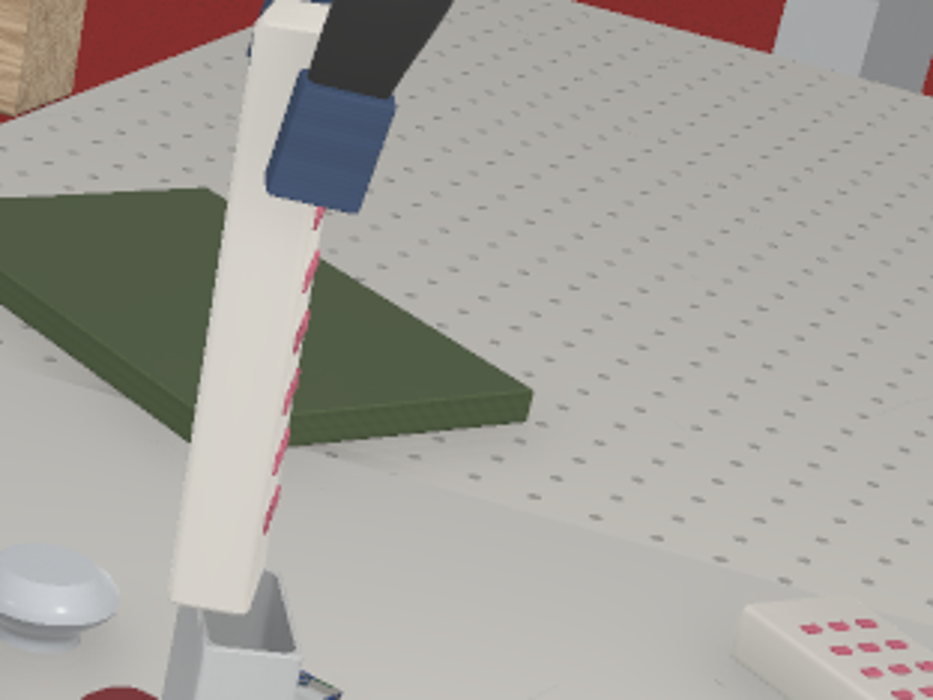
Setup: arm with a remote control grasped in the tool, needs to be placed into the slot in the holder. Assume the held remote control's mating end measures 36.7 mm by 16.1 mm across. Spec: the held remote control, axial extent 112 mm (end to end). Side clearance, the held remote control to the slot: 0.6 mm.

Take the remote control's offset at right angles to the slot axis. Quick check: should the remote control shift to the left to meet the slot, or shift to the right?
It should shift to the right.

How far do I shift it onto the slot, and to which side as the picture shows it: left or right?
6 mm to the right

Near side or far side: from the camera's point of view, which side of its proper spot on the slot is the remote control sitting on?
Near side

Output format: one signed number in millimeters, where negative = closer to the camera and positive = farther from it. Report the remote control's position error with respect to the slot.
-4

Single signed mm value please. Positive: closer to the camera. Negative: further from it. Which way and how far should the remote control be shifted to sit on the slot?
-4

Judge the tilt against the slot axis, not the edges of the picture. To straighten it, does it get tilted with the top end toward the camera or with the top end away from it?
Top toward

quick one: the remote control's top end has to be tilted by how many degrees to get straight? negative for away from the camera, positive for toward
+6°

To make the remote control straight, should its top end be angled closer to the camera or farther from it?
It should be angled closer to the camera.

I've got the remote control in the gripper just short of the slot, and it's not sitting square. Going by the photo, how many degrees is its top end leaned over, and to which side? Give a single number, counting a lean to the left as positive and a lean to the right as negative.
2°

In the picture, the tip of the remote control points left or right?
right

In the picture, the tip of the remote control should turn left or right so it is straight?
left
